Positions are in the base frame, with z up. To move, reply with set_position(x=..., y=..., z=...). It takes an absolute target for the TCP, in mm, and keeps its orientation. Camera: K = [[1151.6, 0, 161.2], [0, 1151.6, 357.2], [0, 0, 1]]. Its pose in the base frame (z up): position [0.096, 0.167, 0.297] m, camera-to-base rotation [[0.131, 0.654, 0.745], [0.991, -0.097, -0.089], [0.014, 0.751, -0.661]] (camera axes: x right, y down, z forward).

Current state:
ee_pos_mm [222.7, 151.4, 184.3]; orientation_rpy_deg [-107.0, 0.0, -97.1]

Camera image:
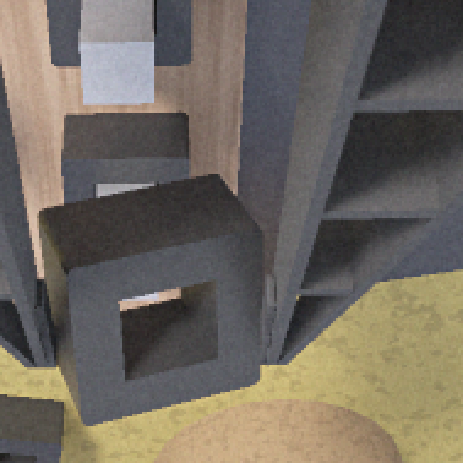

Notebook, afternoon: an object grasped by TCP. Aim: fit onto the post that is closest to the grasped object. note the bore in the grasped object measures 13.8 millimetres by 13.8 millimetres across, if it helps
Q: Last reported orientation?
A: [-107.0, 0.0, -97.1]

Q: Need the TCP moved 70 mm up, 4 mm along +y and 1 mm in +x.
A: set_position(x=223.7, y=155.4, z=254.3)

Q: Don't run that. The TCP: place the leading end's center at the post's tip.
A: set_position(x=220.3, y=148.7, z=138.1)
